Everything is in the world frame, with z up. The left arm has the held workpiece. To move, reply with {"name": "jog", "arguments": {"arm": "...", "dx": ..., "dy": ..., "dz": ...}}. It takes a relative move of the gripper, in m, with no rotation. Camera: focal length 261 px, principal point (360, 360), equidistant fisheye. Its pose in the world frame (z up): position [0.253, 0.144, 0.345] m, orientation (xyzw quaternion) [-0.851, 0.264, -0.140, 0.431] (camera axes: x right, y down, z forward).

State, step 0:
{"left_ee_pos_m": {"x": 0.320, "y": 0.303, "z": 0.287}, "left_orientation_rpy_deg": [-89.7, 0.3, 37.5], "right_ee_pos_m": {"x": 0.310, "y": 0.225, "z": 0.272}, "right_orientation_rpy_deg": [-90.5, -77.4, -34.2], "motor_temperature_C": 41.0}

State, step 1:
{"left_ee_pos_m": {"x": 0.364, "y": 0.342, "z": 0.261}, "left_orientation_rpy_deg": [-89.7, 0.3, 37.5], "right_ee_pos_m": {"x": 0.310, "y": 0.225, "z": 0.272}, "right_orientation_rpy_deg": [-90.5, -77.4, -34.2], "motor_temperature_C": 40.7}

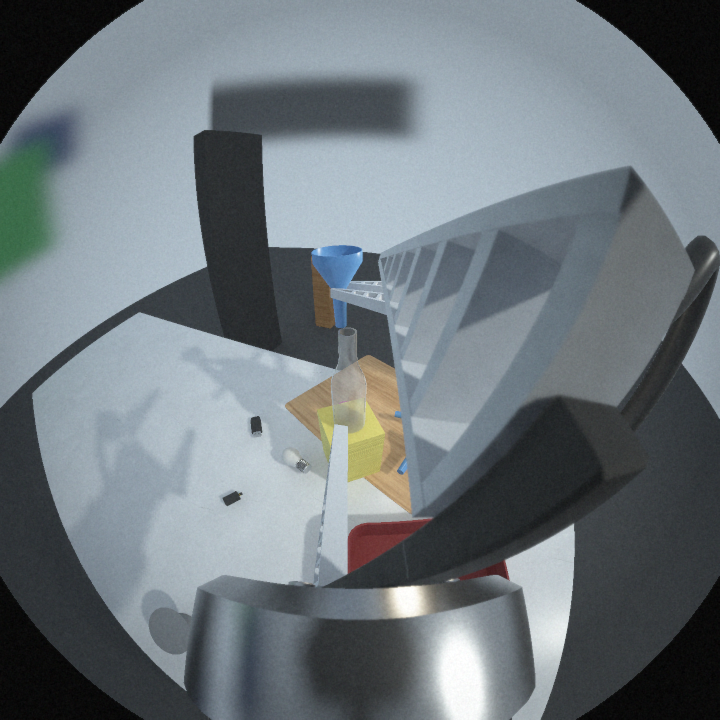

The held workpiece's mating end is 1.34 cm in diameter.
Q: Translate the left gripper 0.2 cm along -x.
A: {"name": "jog", "arguments": {"arm": "left", "dx": -0.002, "dy": 0.000, "dz": 0.000}}
